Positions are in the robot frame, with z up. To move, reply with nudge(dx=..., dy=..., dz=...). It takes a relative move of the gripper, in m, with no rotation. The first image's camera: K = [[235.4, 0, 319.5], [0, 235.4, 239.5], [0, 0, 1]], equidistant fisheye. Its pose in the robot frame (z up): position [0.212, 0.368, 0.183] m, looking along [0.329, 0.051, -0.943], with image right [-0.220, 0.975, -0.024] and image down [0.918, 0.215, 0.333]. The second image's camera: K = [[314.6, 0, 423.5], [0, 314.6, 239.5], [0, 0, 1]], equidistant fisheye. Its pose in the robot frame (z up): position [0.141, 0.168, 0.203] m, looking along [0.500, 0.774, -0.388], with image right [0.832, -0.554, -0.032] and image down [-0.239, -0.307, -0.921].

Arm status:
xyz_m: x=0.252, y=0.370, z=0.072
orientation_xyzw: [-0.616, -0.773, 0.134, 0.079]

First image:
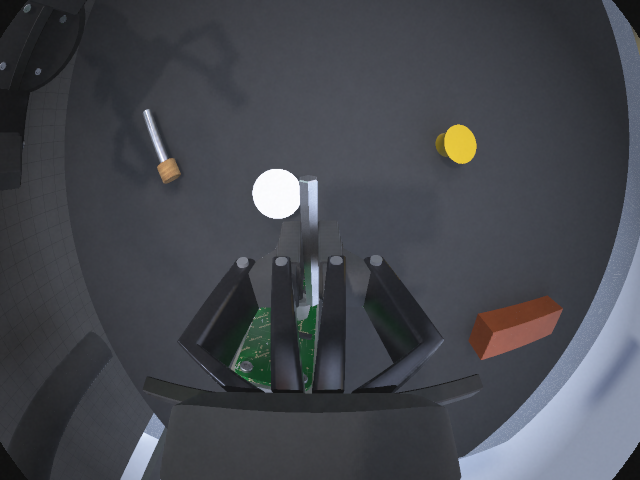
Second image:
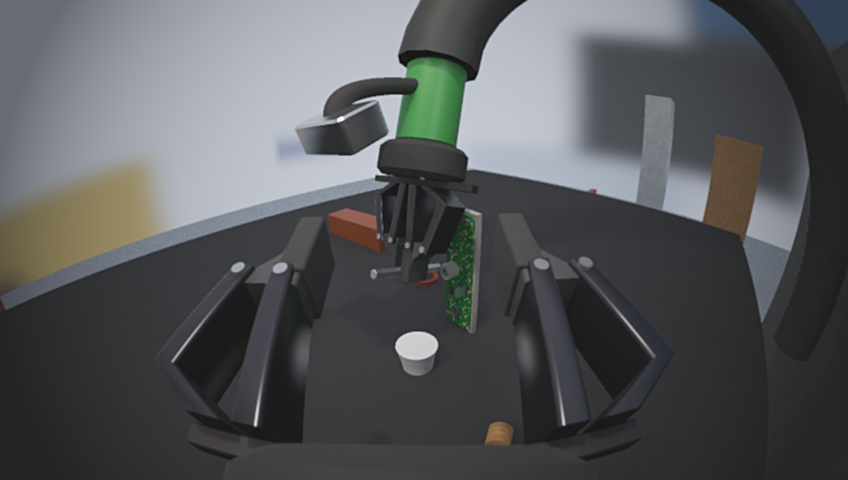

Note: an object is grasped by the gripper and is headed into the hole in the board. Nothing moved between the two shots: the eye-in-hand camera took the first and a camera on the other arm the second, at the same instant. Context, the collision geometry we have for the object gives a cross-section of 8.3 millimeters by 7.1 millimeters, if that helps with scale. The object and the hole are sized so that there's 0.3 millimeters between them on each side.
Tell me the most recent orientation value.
[-0.616, -0.773, 0.134, 0.079]
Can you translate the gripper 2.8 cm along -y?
nudge(dx=0.000, dy=-0.028, dz=0.000)
